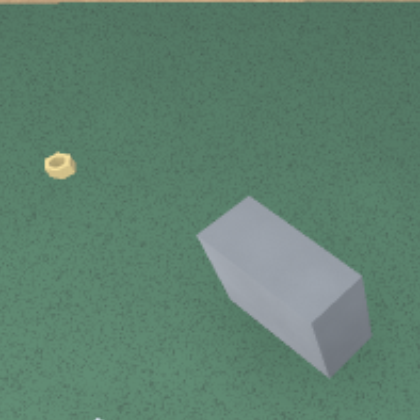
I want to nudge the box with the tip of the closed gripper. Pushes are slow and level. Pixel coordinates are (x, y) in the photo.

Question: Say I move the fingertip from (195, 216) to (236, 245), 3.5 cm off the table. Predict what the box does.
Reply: It slides along with almost no turn.
